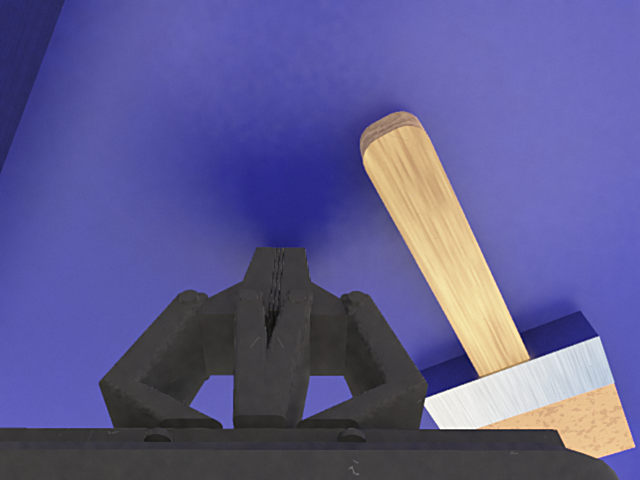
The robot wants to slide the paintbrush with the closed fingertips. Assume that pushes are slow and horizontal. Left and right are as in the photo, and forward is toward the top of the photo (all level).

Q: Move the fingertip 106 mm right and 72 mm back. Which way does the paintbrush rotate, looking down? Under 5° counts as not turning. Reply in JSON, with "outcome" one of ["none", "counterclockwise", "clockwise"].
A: {"outcome": "counterclockwise"}
